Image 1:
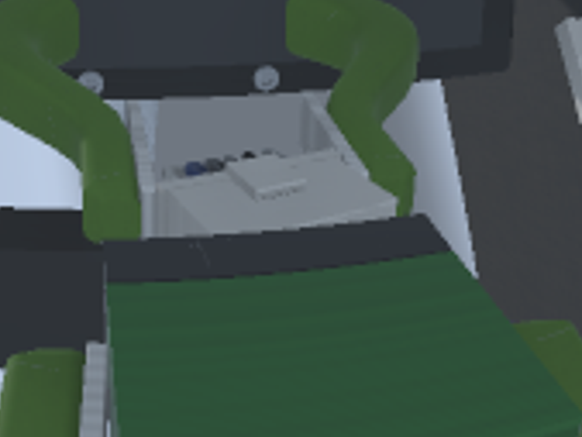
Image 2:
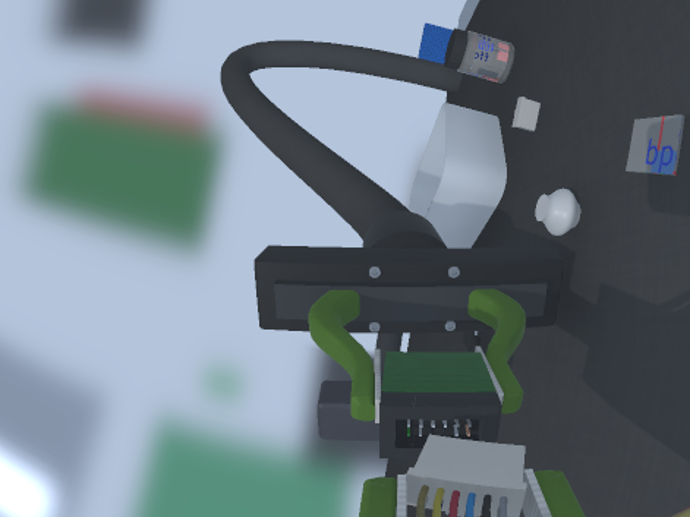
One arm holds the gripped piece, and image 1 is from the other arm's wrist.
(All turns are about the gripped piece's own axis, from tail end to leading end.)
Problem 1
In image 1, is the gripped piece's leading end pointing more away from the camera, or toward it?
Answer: toward
